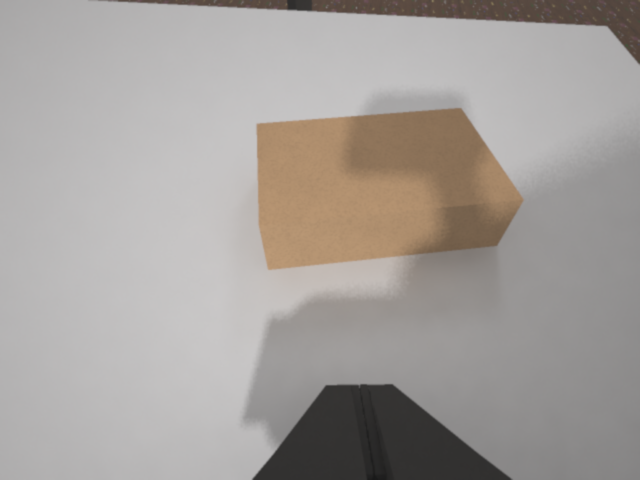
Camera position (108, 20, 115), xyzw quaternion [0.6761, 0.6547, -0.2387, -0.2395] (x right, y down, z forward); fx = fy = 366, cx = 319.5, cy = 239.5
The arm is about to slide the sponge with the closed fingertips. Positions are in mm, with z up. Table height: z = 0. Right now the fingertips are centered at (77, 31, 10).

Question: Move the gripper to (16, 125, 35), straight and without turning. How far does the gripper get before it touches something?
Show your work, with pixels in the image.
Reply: Path of the gripper's tip: (358, 392) to (629, 169)
Height above the table: 10 mm to 35 mm
Nothing is in the way.
Answer: All the way
